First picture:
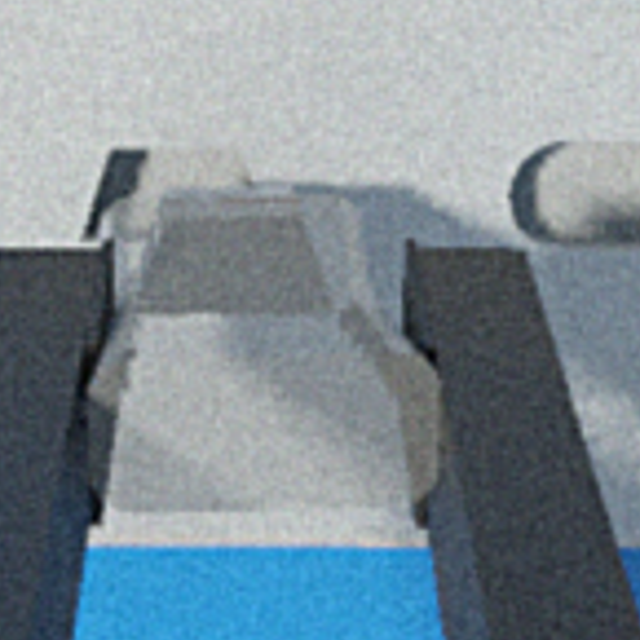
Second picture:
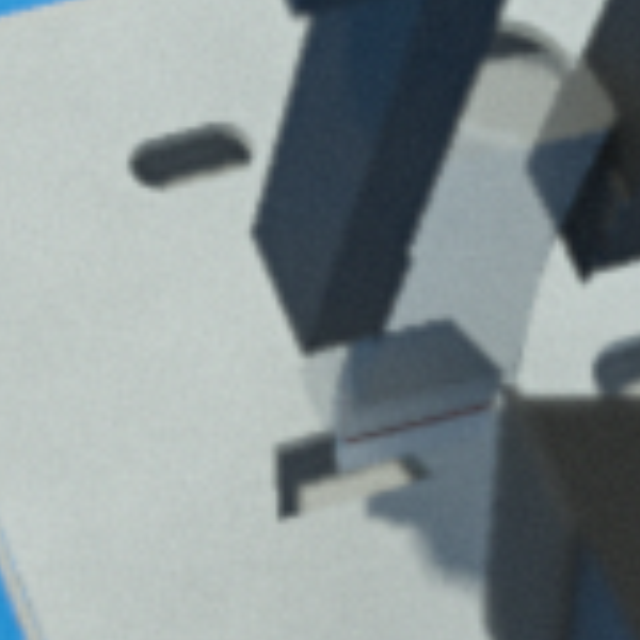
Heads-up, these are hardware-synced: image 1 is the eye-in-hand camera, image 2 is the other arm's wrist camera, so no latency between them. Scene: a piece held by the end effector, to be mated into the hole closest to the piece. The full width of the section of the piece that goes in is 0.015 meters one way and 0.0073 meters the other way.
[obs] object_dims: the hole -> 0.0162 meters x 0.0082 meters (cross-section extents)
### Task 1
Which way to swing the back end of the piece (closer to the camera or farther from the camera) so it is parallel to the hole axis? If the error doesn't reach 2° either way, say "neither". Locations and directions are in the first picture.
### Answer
farther
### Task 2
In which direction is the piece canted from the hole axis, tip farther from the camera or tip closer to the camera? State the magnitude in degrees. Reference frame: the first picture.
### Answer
farther, 2°
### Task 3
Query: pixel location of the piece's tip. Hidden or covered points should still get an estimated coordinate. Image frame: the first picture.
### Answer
(227, 230)
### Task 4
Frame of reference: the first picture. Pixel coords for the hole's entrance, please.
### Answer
(175, 195)
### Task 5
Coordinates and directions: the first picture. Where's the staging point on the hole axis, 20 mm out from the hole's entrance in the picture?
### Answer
(163, 270)
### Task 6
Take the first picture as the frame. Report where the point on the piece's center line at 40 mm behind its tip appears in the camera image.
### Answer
(260, 403)
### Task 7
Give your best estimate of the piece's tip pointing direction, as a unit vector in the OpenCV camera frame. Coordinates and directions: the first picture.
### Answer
[-0.06, -0.24, 0.97]
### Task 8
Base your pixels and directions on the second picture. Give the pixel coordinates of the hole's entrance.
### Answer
(339, 464)
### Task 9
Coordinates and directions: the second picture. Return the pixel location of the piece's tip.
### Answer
(394, 425)
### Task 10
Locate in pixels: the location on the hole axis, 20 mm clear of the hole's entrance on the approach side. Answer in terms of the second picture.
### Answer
(364, 349)
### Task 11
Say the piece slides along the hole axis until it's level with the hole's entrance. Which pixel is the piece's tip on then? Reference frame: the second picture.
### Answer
(385, 460)
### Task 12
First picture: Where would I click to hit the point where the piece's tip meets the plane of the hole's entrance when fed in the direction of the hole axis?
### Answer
(229, 207)
